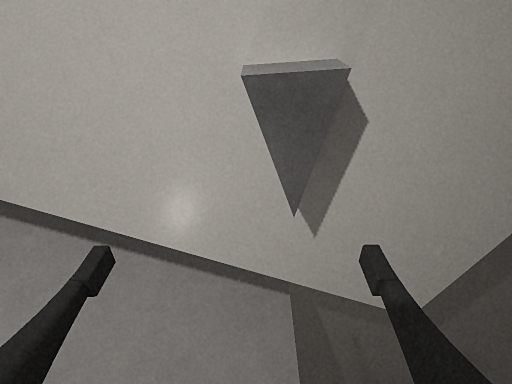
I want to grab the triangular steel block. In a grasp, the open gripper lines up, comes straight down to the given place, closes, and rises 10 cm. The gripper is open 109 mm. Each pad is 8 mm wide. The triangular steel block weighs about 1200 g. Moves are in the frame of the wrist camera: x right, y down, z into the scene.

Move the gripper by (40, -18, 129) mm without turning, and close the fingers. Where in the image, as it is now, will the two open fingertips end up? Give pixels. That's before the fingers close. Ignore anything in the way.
(229, 202) and (350, 201)

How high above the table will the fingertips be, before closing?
21 mm

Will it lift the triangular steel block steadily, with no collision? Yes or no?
No

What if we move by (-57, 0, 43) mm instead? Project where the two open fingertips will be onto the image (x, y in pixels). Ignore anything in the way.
(54, 237) and (236, 237)

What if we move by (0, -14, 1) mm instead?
(114, 222) and (359, 221)

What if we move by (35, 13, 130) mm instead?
(225, 236) and (345, 235)

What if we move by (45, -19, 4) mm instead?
(216, 210) and (456, 209)

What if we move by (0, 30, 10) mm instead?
(124, 312) and (352, 311)

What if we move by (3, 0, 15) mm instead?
(134, 247) and (355, 246)

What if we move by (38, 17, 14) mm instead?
(205, 281) and (427, 280)
